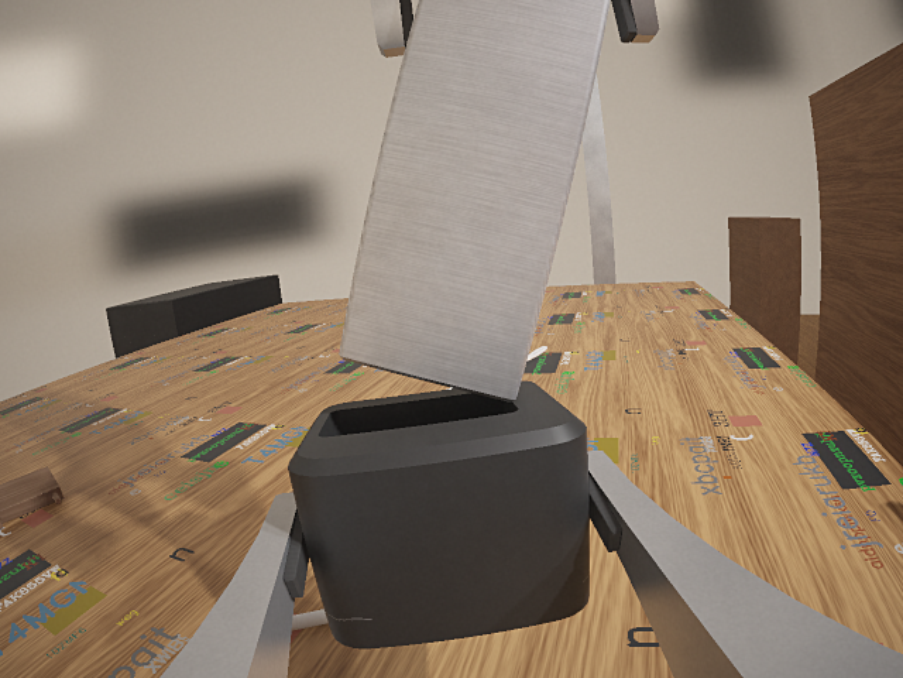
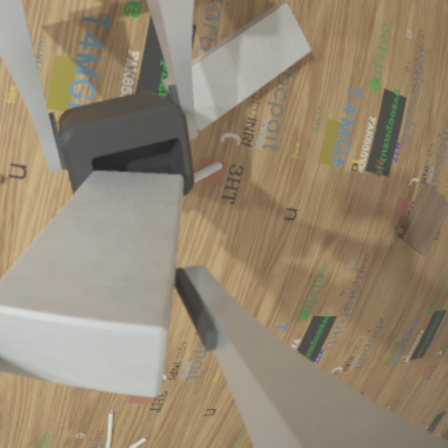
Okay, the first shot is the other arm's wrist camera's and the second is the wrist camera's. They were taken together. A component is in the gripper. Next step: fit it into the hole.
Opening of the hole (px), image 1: x=417, y=412
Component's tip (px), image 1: x=430, y=370
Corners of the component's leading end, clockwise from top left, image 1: x=341, y=359, x=363, y=342, x=509, y=378, x=510, y=402
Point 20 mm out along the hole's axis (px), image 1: x=404, y=316
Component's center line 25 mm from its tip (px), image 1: x=456, y=258
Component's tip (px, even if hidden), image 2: x=137, y=193
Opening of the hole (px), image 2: x=140, y=169
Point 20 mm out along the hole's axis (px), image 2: x=151, y=186
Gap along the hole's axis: 7.0 mm
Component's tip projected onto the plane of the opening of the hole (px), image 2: x=133, y=187
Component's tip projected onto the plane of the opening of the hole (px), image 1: x=434, y=400

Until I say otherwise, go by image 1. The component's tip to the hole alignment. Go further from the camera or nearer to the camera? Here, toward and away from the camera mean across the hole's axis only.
Nearer

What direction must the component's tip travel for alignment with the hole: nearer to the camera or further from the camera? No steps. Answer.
Nearer

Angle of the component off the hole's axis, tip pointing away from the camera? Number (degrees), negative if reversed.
8

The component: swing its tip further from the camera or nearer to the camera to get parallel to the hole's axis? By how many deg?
Nearer, 8°

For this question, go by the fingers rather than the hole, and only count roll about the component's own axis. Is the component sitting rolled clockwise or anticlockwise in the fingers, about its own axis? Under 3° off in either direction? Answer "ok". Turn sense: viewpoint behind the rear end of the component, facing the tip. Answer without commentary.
Clockwise

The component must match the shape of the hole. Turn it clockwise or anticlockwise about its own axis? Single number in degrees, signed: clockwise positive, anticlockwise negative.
-11

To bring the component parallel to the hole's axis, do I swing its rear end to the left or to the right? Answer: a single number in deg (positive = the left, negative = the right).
19

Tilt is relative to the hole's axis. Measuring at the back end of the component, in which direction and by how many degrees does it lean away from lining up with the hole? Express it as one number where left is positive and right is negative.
-19°

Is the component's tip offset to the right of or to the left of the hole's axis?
Right

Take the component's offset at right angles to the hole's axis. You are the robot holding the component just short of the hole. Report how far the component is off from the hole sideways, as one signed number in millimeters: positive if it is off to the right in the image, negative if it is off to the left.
+4.1 mm
